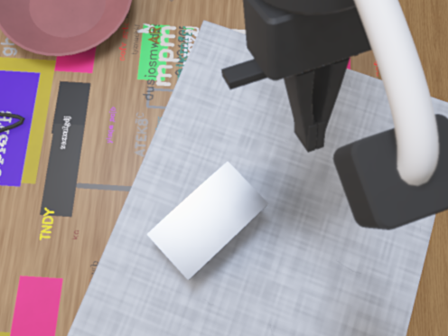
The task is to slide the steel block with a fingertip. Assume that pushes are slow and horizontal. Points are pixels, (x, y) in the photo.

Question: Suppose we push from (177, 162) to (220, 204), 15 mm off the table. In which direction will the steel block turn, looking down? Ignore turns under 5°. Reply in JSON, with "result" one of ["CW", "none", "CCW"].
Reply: {"result": "CW"}
